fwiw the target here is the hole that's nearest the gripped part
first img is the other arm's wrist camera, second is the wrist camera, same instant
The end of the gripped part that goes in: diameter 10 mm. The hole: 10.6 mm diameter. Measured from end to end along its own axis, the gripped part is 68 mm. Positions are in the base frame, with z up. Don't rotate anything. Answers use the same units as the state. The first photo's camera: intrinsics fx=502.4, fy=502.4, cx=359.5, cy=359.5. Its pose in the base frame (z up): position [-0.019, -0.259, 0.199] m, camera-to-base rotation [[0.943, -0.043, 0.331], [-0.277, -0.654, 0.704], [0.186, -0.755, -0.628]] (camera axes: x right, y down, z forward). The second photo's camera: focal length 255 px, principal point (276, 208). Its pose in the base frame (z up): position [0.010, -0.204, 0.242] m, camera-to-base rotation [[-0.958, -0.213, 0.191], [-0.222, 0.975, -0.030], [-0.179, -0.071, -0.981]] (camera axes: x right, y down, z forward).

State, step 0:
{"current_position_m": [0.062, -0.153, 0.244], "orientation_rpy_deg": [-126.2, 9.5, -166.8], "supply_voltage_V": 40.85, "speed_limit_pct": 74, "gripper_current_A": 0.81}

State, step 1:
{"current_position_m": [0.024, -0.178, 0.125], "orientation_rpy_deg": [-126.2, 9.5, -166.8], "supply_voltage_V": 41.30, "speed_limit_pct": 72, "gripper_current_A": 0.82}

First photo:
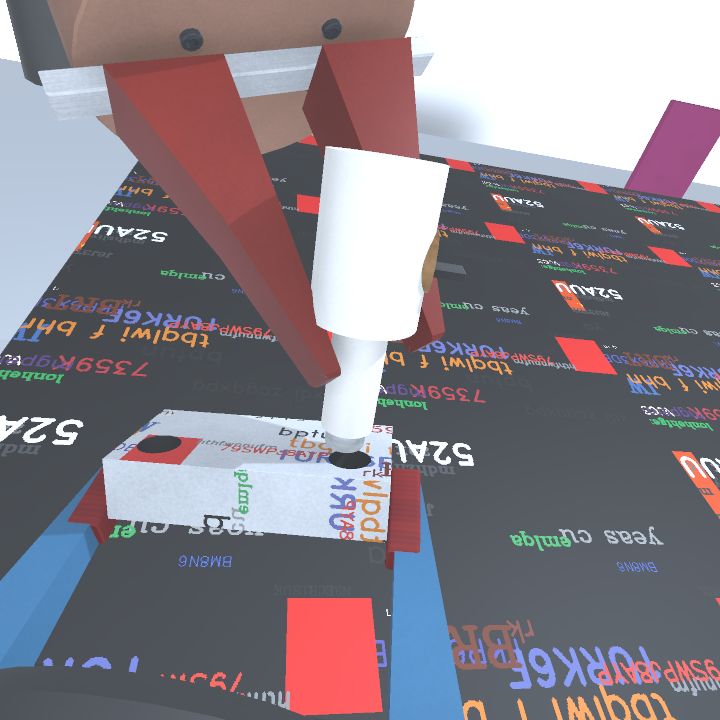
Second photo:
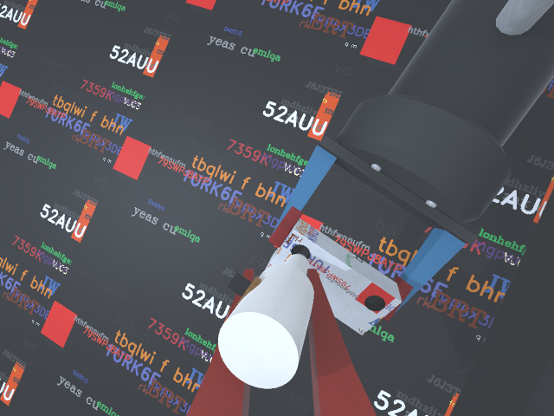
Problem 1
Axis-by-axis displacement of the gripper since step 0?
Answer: [-0.038, -0.025, -0.119]
